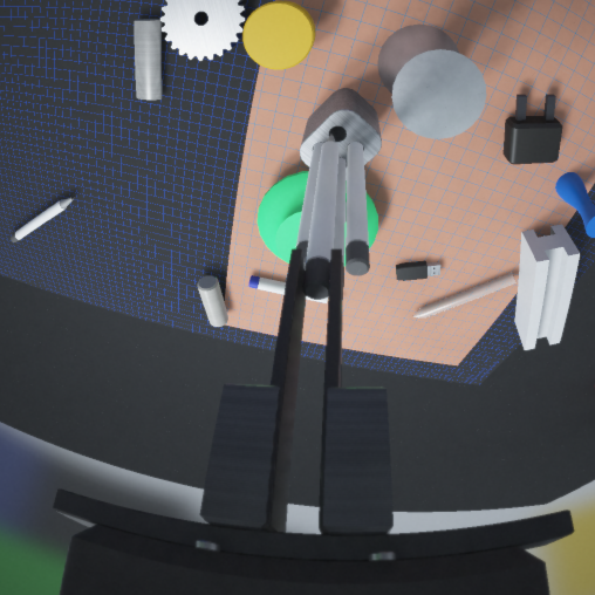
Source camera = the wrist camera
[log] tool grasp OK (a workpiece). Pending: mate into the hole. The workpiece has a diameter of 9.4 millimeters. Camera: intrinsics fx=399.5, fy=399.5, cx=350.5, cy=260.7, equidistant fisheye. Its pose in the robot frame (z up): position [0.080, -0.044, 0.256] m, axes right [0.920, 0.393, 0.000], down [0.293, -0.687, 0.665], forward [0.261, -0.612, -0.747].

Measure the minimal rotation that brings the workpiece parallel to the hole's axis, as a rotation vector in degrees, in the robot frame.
[0, 0, 0]
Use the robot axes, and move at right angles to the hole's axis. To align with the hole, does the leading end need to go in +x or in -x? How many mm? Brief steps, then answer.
Move right ≈ 3.4 mm, along [0.95, 0.30, 0.00]
Move away from the camera ≈ -0.2 mm, along [0.30, -0.95, 0.00]
x: 3.4 × 0.95 + -0.2 × 0.3 = 3.2 mm
Answer: +x, 3.2 mm
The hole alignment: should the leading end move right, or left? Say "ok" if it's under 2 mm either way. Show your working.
Leading end at (331, 134), hole at (337, 134)
Gap along the axis ≈ 0.1 mm
Pushed straight in, it lands at (331, 134)
Its miss has a component of 5.9 px left
Scale that way ≈ 1.74 px/mm
Offset = 5.9 / 1.74 = 3.4 mm
Answer: right
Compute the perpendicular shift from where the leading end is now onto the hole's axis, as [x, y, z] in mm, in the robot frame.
[3.2, 1.2, 0.0]
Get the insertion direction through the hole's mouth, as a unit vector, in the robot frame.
[0.00, 0.00, -1.00]
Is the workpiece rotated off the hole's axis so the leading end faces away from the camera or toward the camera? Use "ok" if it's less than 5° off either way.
ok
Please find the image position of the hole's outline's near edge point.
(338, 126)
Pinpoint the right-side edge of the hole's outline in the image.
(346, 134)
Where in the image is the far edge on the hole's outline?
(337, 141)
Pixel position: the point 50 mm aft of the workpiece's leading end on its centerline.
(327, 176)
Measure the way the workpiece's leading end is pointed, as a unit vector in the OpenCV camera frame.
[0.00, -0.67, 0.75]
